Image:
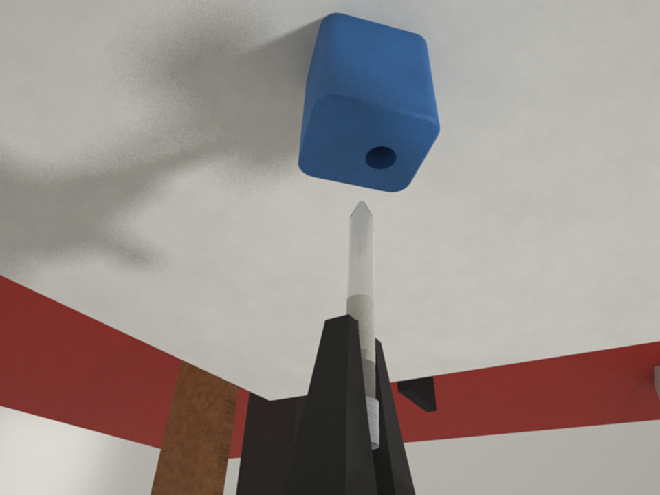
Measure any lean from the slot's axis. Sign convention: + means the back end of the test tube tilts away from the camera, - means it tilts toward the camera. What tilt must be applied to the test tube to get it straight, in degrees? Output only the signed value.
+2
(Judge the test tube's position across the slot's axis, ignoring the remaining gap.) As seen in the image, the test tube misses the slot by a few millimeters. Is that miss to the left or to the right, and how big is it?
To the left, 6.8 mm
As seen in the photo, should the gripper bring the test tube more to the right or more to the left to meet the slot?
It should bring it more to the right.
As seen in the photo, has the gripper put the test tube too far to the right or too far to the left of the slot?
It has put it too far to the left.
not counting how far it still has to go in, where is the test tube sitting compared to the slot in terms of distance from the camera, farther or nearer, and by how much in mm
farther, 8.2 mm
